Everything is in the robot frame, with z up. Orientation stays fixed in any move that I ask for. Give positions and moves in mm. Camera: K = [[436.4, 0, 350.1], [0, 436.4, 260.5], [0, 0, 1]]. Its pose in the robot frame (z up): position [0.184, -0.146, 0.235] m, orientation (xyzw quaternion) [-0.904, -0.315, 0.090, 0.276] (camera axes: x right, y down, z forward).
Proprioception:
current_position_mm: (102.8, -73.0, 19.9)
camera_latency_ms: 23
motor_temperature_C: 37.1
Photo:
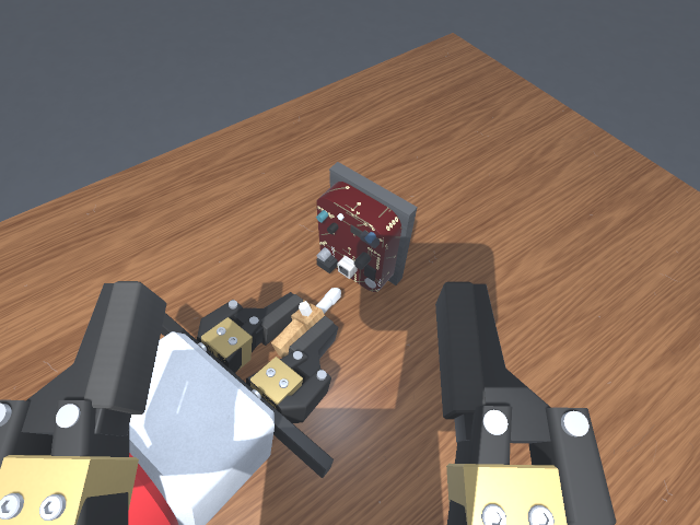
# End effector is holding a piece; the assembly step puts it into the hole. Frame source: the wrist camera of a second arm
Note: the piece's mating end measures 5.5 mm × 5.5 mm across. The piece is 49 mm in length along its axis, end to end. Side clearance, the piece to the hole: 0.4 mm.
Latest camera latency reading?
23 ms

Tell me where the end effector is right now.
(102.8, -73.0, 19.9)
